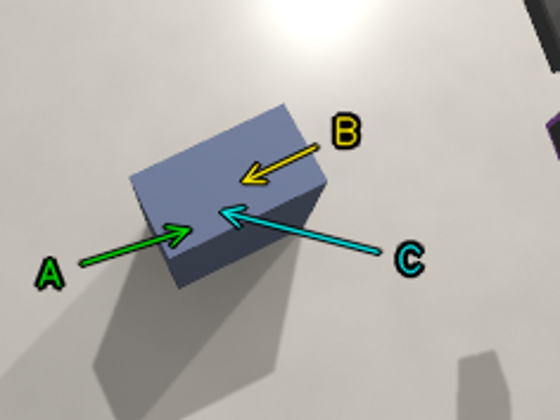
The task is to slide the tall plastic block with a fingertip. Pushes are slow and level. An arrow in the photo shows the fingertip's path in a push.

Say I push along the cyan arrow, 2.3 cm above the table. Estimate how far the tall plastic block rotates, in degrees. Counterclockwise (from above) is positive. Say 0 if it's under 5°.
28
